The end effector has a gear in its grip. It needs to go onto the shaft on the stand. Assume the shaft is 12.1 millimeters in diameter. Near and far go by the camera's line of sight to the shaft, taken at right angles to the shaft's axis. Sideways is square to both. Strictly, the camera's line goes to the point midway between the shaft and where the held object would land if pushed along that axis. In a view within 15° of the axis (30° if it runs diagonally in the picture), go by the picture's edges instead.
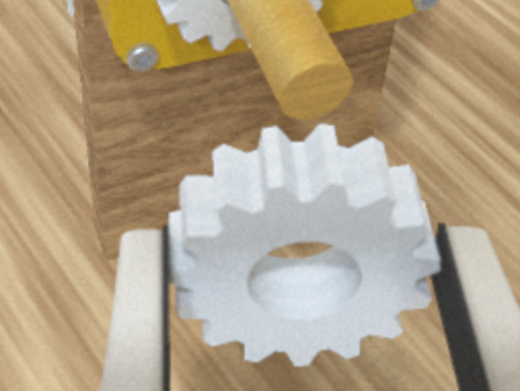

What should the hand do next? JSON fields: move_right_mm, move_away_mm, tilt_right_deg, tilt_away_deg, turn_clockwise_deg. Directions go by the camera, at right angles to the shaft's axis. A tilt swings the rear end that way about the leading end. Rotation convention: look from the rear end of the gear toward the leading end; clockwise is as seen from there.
{"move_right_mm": 11.0, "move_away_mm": 10.3, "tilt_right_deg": 12, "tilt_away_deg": 14, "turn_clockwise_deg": 0}
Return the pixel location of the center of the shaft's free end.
(316, 91)
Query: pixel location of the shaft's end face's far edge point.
(326, 113)
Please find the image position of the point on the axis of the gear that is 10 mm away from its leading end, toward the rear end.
(303, 276)
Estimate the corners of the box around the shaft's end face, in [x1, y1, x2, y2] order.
[280, 63, 352, 119]
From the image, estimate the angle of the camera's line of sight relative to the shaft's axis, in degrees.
51
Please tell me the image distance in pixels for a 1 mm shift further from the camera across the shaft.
4.0
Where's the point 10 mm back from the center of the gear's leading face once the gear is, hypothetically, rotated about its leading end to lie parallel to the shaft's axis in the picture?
(324, 280)
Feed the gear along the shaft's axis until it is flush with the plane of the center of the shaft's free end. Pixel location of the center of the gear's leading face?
(232, 86)
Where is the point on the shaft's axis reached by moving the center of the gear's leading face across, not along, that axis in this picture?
(386, 222)
